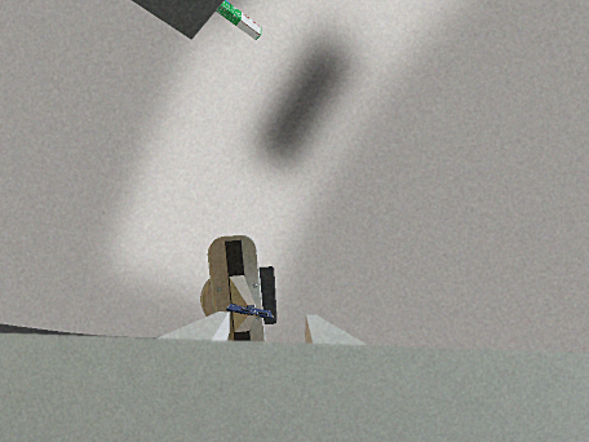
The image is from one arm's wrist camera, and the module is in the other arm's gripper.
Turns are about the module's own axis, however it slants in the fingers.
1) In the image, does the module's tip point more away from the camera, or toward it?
toward
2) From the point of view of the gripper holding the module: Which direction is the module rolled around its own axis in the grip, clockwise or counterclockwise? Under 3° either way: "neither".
counterclockwise
